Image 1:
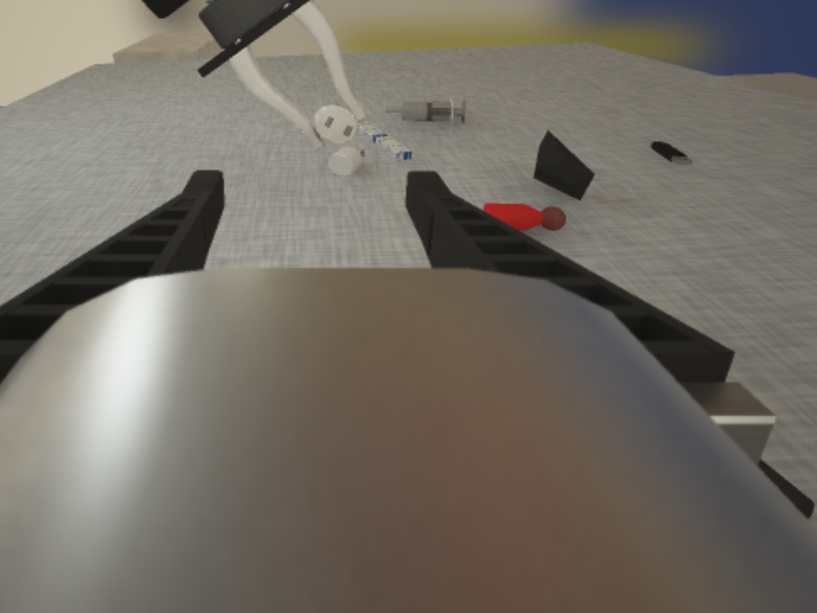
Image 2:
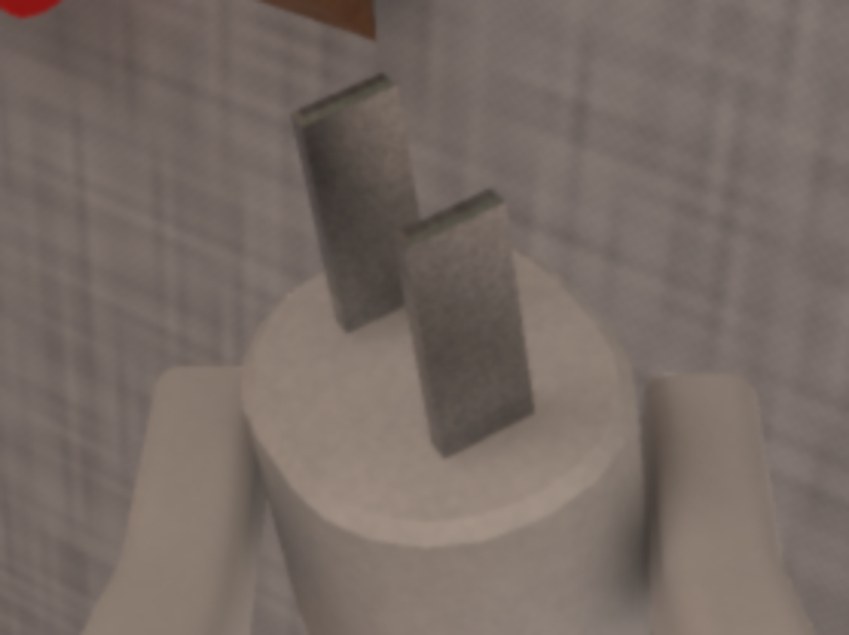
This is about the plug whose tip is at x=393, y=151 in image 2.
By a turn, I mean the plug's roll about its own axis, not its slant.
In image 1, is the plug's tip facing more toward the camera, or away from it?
Toward
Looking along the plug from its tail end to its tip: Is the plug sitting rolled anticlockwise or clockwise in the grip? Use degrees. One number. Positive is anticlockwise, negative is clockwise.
-30.1
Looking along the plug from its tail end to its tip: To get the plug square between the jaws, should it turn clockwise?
No
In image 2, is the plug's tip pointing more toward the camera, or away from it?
Toward
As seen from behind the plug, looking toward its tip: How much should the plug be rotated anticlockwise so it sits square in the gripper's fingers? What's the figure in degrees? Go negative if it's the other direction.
30.1
